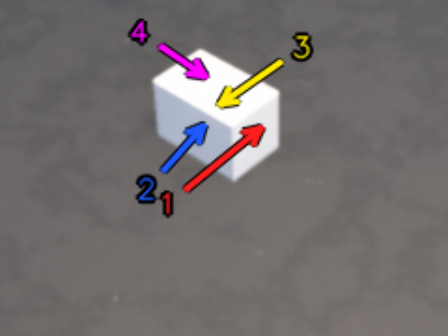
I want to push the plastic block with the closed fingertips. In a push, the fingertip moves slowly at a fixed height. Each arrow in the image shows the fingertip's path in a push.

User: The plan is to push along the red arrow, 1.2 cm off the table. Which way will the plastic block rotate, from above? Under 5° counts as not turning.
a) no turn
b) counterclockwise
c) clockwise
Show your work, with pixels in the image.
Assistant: The push goes from [186, 188] to [260, 128].
In the image, it goes mostly right.
The center of mass is at [216, 114]. Projected to the push's height, it's at [217, 124].
The push's line passes below the center of mass.
Pushing right, below the center of mass, turns it counterclockwise.
Answer: b
